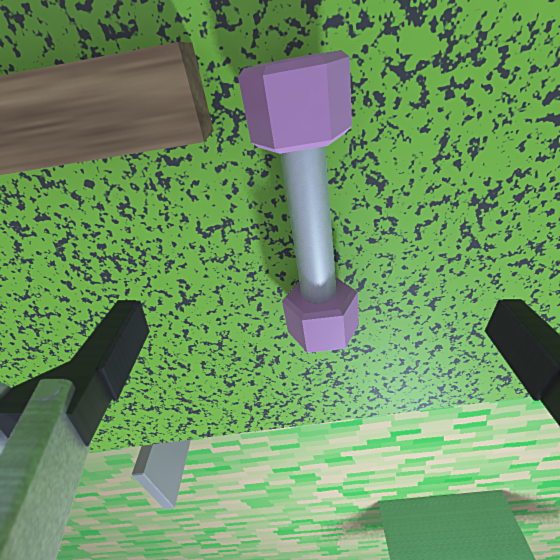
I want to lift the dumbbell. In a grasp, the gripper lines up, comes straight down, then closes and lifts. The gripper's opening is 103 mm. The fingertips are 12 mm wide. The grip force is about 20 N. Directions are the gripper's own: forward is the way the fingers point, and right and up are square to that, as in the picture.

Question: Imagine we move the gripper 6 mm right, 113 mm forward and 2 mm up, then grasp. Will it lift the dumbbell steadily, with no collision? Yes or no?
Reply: No

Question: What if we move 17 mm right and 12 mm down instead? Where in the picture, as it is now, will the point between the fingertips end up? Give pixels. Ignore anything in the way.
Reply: (367, 343)

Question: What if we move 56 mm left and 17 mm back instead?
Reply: (107, 360)
